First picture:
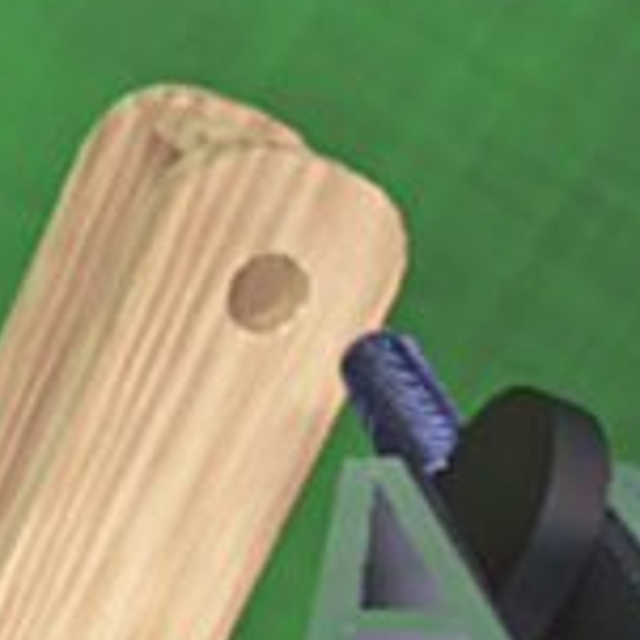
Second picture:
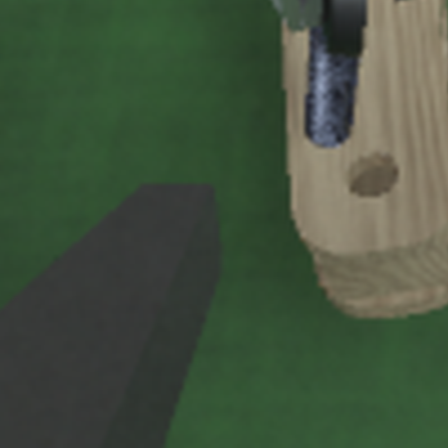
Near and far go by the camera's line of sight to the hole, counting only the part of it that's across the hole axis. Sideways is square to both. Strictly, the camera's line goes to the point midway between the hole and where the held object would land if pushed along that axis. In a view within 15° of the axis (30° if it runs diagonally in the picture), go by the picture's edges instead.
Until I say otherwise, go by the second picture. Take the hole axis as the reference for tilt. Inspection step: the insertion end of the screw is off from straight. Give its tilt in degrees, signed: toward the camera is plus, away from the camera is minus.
2.2°

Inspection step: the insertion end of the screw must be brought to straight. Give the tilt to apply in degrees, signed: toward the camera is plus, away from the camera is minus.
-2.2°

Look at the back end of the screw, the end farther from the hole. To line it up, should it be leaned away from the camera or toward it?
Toward it

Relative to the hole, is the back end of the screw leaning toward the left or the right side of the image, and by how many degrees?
Toward the right side, 14.8 degrees

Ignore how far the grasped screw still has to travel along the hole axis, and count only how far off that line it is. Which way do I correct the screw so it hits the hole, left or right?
right
